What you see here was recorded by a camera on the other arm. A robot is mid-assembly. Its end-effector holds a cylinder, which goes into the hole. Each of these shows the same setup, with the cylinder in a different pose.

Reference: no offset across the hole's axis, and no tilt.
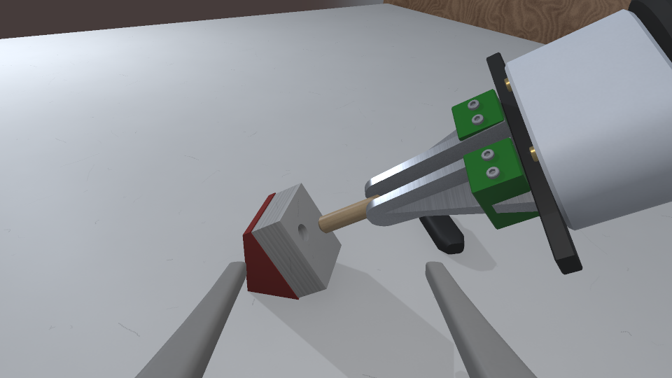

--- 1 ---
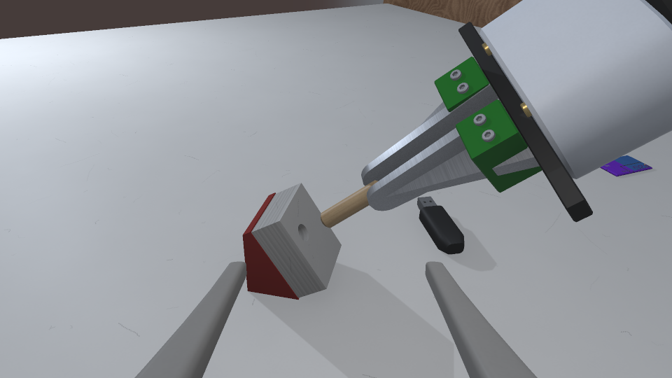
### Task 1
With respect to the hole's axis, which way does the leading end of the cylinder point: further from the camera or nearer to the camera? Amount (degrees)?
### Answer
2° nearer
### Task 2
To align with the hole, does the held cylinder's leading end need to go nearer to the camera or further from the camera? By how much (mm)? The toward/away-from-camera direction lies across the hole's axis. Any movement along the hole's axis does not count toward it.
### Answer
1 mm further
